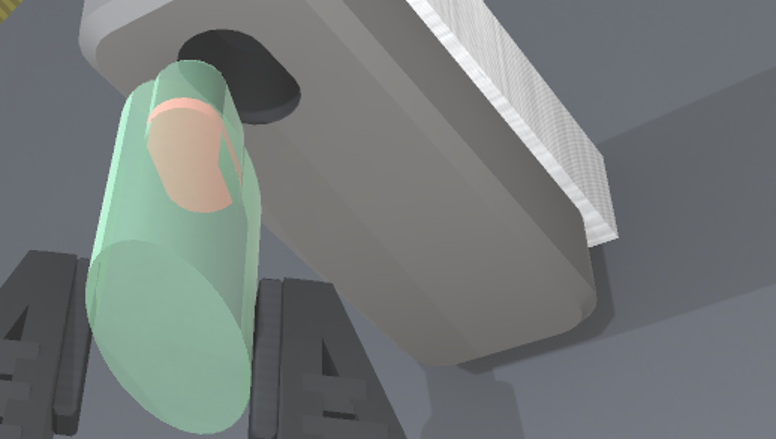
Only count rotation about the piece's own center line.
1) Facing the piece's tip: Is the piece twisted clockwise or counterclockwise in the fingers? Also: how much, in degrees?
Clockwise, 23 deg
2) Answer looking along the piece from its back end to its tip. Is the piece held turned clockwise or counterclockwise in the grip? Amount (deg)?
Counterclockwise, 23 deg
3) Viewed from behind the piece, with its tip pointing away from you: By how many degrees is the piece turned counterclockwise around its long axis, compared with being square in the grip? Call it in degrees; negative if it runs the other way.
23
